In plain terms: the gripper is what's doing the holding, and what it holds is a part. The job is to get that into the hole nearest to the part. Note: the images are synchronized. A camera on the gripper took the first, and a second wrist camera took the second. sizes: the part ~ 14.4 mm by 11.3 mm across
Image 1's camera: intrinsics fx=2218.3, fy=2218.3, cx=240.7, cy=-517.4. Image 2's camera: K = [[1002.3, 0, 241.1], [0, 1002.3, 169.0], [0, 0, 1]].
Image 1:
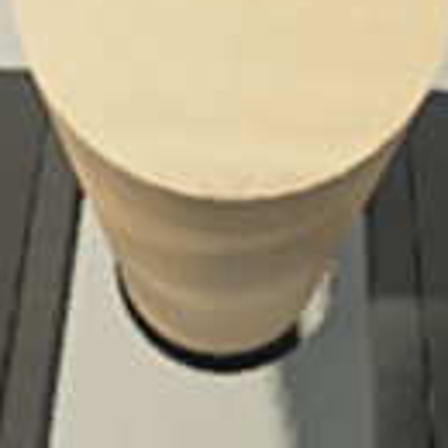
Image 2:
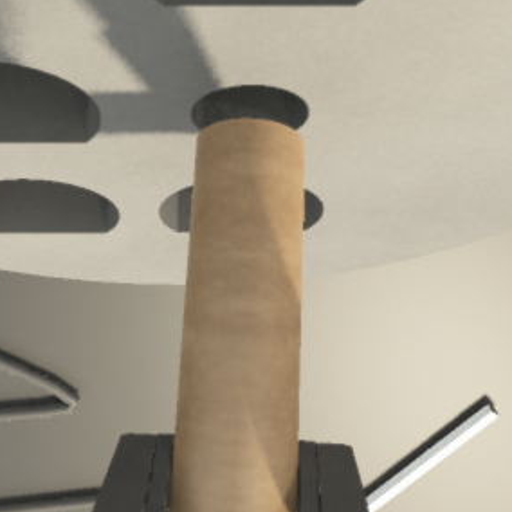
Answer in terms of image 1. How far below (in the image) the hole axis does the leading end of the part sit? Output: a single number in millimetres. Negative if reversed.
-0.5
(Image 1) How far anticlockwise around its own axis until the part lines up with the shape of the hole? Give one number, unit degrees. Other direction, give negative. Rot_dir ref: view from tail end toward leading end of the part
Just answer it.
-1
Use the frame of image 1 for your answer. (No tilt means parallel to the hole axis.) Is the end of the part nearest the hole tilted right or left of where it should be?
left
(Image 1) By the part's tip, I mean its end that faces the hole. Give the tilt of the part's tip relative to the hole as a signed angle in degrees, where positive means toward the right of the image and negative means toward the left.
-4°
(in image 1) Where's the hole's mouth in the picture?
[225, 254]
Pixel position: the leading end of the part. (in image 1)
[222, 241]
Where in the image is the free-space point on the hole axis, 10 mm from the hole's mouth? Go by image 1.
[216, 240]
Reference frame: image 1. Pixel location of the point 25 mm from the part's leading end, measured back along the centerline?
[224, 199]
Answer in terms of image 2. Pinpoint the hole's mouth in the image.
[250, 114]
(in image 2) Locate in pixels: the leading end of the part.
[250, 144]
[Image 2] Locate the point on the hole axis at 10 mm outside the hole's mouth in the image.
[251, 182]
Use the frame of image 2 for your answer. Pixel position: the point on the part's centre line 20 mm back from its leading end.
[243, 288]
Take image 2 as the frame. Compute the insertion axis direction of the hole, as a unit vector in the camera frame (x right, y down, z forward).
[-0.02, -0.90, 0.43]
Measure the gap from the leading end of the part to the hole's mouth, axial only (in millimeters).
4.2
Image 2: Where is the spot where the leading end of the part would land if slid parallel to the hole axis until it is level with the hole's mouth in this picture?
[249, 116]
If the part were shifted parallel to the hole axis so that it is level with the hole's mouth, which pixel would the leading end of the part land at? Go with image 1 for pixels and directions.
[225, 247]
